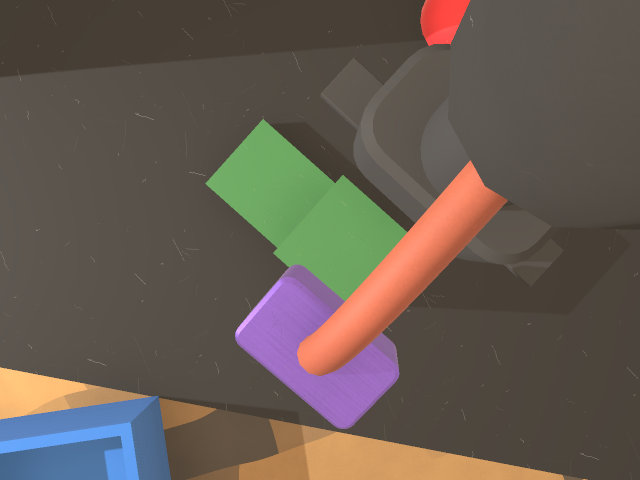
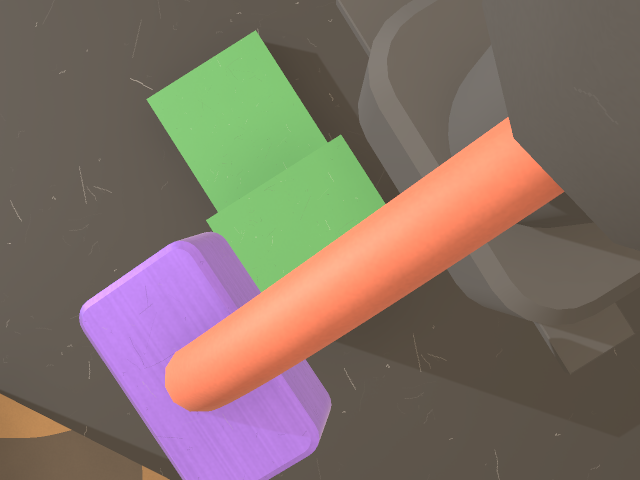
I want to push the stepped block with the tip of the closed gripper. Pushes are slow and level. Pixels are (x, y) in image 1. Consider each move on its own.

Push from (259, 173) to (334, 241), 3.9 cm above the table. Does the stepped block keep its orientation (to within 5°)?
Yes

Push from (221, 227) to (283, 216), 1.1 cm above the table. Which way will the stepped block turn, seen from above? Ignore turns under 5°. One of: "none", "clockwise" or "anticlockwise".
clockwise

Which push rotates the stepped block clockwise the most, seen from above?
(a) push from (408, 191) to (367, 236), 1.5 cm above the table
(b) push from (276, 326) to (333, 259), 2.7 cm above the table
(a)

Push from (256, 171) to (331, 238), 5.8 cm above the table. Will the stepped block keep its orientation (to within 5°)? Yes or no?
Yes

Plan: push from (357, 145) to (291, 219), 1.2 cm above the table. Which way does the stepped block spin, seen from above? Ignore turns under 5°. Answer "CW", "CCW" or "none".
CCW

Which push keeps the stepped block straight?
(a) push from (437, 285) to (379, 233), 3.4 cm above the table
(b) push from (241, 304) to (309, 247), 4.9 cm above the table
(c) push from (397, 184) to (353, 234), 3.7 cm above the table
(b)
